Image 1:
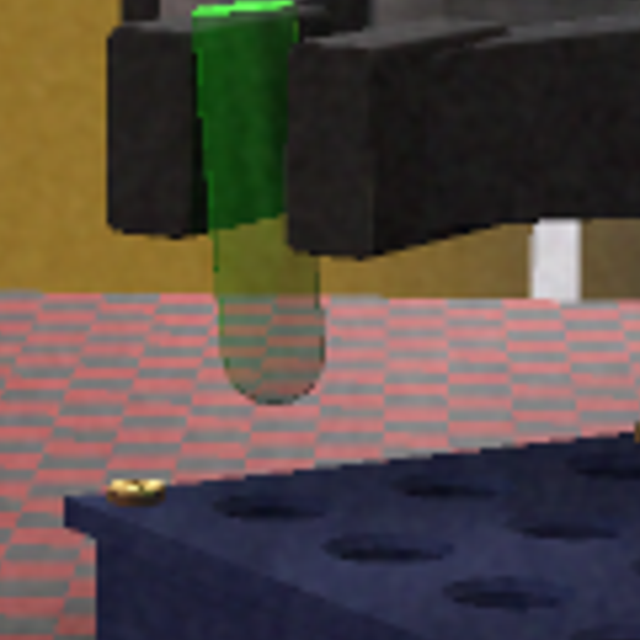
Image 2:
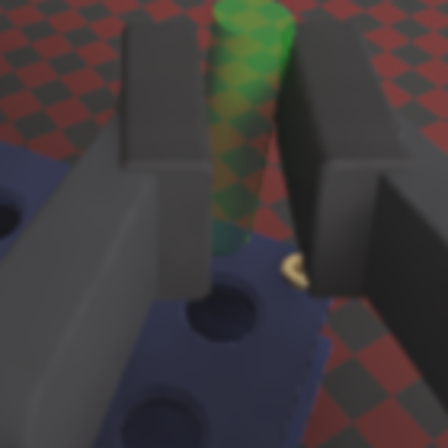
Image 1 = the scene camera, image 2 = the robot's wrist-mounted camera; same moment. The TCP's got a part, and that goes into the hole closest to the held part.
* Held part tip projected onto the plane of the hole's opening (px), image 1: (276, 512)
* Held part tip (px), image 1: (277, 403)

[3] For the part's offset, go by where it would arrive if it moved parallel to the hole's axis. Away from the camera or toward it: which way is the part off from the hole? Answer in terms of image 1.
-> toward

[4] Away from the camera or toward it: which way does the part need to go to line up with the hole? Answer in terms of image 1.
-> away
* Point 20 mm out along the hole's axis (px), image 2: (225, 213)
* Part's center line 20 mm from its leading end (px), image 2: (231, 142)
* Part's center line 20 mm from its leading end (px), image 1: (261, 212)
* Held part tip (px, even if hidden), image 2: (213, 244)
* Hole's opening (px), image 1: (275, 507)

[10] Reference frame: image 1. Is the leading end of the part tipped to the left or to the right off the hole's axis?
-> Right
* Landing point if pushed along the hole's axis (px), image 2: (211, 296)

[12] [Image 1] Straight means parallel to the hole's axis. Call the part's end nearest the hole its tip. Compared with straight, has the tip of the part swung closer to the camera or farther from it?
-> closer

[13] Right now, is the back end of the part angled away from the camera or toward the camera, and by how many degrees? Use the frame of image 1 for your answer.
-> Away from the camera, 2 degrees
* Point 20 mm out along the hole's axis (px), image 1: (278, 318)
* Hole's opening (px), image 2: (220, 307)

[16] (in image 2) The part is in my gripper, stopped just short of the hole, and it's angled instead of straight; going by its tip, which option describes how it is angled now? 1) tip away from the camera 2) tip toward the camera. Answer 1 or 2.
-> 2
